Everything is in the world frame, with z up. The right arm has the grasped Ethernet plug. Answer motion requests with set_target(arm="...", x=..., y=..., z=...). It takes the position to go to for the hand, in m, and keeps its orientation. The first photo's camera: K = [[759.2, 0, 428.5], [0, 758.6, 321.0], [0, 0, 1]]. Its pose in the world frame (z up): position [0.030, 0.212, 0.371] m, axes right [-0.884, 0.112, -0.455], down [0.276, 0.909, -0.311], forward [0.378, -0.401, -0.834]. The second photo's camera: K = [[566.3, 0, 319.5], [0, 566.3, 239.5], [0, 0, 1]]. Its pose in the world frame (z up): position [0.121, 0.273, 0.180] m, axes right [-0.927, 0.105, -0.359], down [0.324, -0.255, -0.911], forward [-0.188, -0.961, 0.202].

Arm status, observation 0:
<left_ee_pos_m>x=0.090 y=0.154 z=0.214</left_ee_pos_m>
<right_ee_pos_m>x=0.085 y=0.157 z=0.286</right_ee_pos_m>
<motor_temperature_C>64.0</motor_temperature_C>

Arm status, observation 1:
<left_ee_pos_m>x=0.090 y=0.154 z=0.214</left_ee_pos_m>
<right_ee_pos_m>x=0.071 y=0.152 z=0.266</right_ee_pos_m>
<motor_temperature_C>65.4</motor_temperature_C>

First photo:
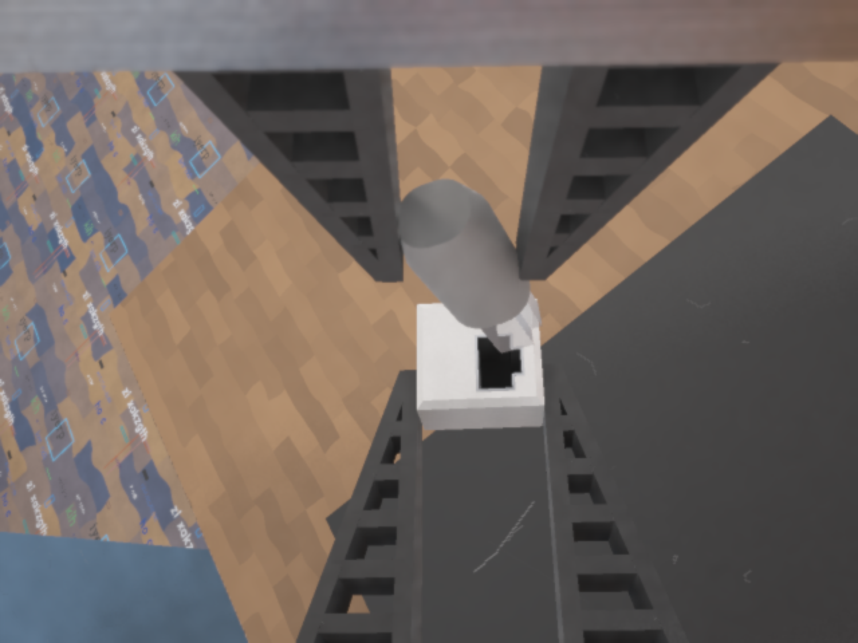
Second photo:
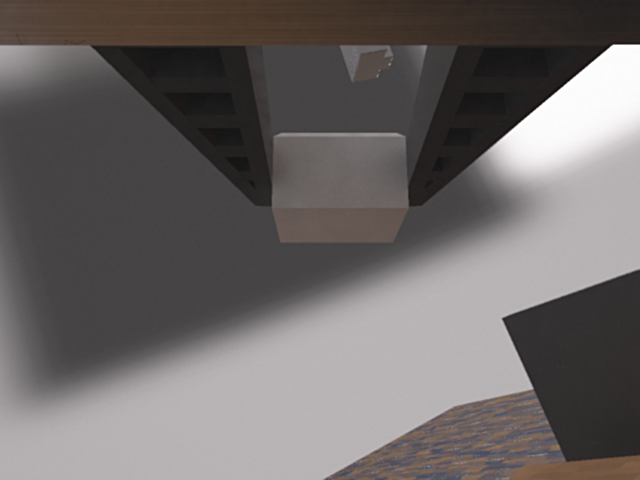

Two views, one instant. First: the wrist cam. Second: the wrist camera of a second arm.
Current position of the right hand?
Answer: x=0.071 y=0.152 z=0.266
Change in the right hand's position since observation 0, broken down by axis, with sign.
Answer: x=-0.014 y=-0.005 z=-0.020
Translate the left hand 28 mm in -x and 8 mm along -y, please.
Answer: set_target(arm="left", x=0.062, y=0.146, z=0.214)
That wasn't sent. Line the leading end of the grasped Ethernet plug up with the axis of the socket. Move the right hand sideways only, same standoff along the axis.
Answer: set_target(arm="right", x=0.075, y=0.151, z=0.267)
